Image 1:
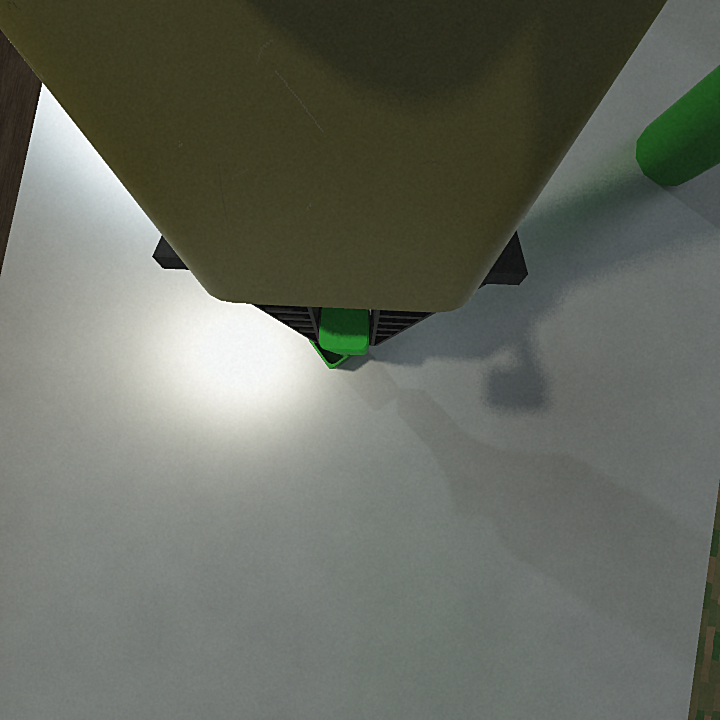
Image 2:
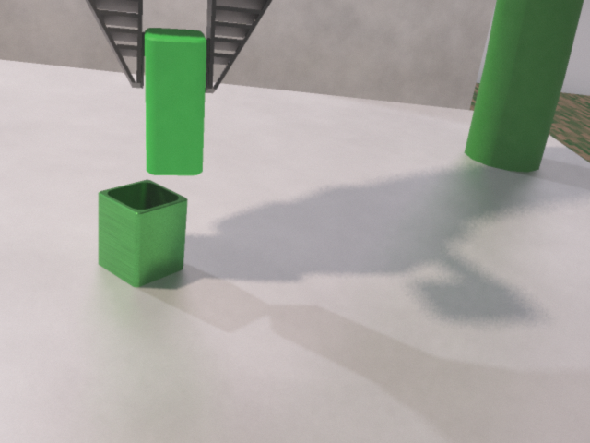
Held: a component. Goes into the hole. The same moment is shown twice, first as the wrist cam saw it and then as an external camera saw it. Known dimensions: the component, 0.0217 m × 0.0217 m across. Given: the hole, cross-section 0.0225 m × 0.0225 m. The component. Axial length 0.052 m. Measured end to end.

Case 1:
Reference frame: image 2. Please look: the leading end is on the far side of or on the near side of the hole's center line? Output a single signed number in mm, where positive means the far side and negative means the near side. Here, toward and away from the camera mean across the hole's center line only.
+3.4
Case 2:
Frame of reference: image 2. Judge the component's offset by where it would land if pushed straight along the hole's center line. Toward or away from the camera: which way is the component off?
Away from the camera
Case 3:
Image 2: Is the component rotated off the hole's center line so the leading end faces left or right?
Right
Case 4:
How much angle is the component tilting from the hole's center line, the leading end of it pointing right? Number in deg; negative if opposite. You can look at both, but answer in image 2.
+2
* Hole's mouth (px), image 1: (334, 343)
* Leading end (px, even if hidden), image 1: (351, 337)
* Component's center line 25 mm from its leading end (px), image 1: (348, 332)
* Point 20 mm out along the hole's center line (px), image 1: (331, 339)
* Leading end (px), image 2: (174, 165)
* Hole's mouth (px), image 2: (143, 195)
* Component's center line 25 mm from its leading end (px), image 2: (174, 104)
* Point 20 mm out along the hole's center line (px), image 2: (145, 147)
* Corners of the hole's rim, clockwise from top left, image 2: (102, 192), (147, 180), (183, 198), (138, 211)
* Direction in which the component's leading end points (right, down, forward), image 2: [-0.09, 0.90, 0.43]
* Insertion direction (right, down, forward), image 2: [-0.13, 0.90, 0.41]
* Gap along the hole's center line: 11.9 mm
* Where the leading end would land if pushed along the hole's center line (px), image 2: (172, 193)
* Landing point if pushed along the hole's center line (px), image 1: (352, 339)
